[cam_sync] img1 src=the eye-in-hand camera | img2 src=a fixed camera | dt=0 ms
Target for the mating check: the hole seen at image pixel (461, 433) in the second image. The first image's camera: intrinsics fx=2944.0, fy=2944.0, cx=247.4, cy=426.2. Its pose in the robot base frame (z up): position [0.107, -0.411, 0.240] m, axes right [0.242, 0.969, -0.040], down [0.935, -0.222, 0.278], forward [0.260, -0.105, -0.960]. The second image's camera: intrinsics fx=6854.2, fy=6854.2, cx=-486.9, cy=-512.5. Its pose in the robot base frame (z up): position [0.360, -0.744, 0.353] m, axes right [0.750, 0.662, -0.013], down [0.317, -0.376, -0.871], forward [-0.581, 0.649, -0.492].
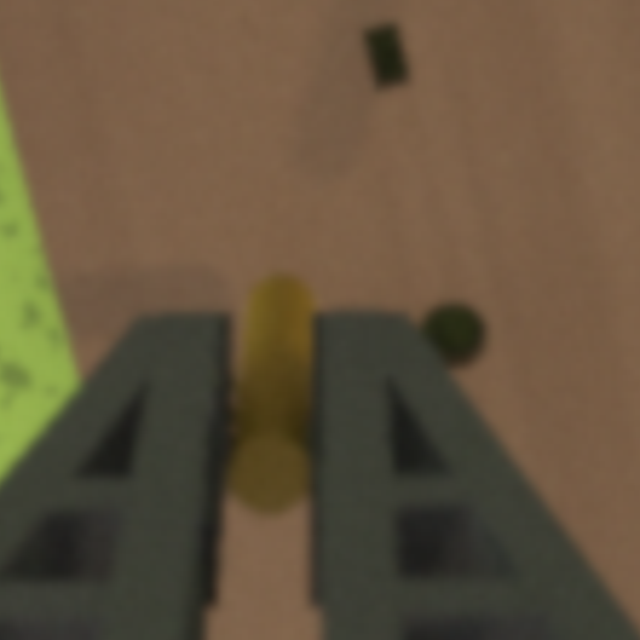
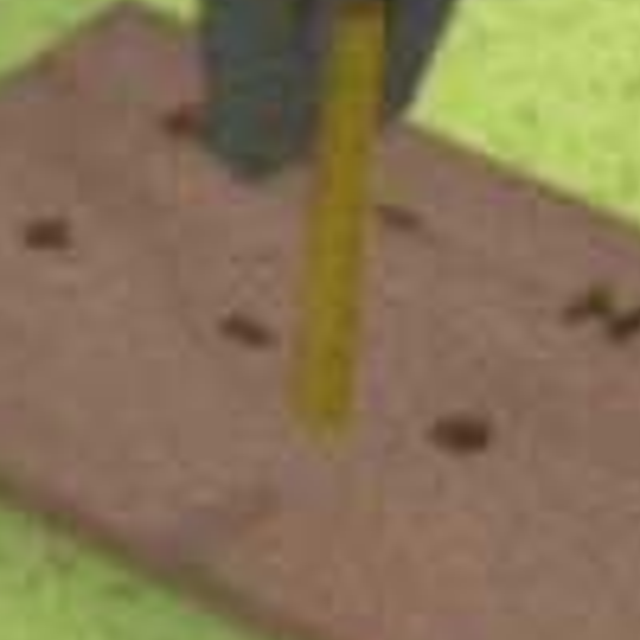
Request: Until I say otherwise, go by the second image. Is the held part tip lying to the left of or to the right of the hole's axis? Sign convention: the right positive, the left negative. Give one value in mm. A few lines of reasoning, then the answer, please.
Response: Tip at [320, 412], hole at [461, 433]
Gap along the axis ≈ 4.7 mm
Pushed straight in, it lands at [317, 467]
Its miss has a component of 142.4 px to the left
Scale that way ≈ 14.56 px/mm
Offset = 142.4 / 14.56 = 9.8 mm
Answer: -9.8
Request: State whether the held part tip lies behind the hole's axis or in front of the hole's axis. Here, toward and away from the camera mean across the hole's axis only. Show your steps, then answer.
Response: The second image: tip at [320, 412], hole at [461, 433]
The first image: tip at [281, 307], hole at [453, 335]
Let g be the gap along the axis, d the offset away from the second image's camera, and s the offset to the right in the second image
s ≈ -9.8 mm
In the second image it looks 0.6 mm out along the axis: 0.8 g + 0.6 d + 0.01 s = 0.6
In the first image it looks -2.9 mm out along the axis: 0.25 g - 0.62 d + 0.74 s = -2.9
Solving: g = 4.7 mm, d = -5.1 mm
Answer: in front
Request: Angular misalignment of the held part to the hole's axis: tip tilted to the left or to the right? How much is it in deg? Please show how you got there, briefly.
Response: Tip at [320, 412]
30 mm back along its center line: [348, 51]
If it were straight, that would be at [340, 50]
The difference has a component of 7.8 px to the right
At about 15.13 px/mm, that's 7.8 / 15.13 = 0.5 mm
Its rear end leans asin(0.5 / 30) = 1° that way, so its tip points to the left
Answer: 1° left
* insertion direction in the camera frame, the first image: [0.04, -0.28, 0.96]
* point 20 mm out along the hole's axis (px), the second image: [478, 197]
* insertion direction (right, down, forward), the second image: [0.01, 0.87, 0.49]
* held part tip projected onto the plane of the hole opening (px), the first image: [283, 289]
